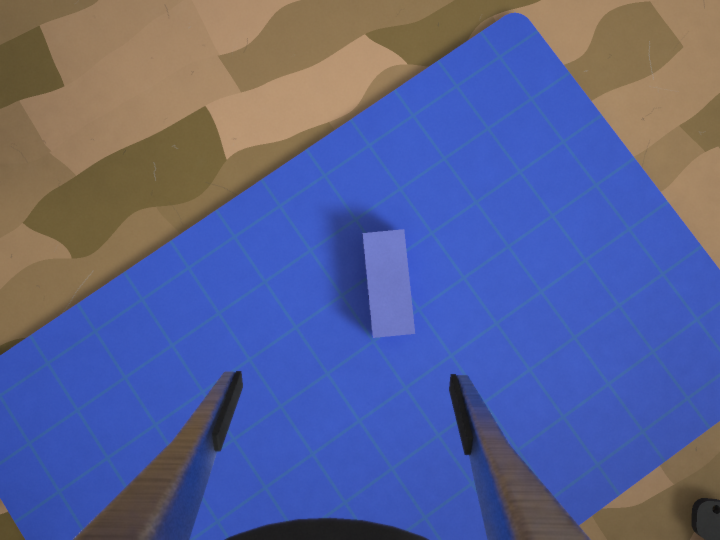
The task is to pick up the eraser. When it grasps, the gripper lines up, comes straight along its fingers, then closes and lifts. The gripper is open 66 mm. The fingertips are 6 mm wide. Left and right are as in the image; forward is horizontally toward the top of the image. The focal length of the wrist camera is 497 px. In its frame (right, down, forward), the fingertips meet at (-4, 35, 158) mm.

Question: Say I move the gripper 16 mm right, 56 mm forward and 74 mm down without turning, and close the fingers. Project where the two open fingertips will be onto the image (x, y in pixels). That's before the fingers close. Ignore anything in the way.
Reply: (315, 239) and (454, 241)

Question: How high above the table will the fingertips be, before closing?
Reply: 14 mm

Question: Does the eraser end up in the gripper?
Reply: No.
